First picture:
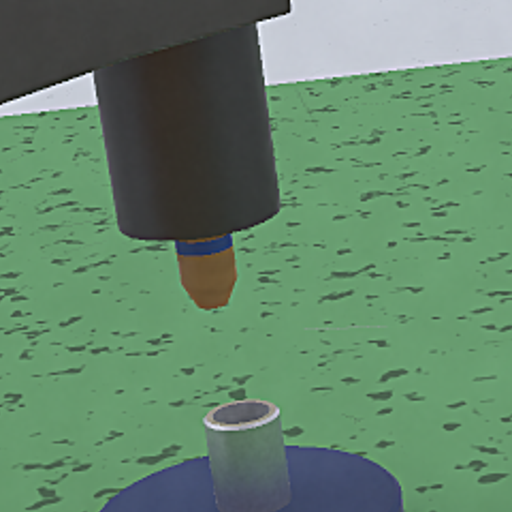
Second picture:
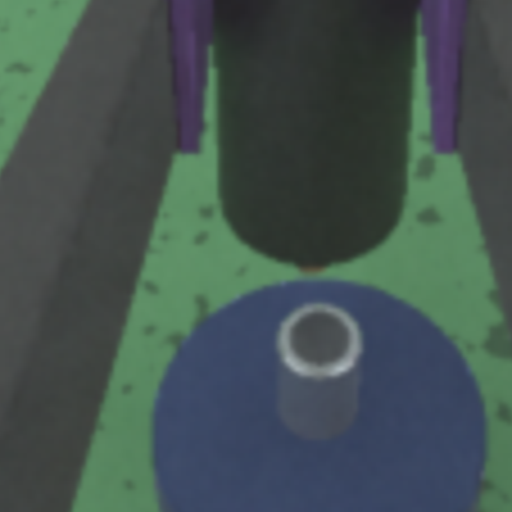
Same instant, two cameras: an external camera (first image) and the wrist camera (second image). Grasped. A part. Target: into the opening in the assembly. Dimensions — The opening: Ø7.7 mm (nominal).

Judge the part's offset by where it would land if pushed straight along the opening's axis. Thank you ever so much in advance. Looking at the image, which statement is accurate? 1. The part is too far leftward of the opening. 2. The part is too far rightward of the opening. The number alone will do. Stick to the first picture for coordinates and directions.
1
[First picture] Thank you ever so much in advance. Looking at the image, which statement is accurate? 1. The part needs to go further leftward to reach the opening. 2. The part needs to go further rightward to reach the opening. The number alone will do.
2
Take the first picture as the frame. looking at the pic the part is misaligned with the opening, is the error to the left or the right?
to the left
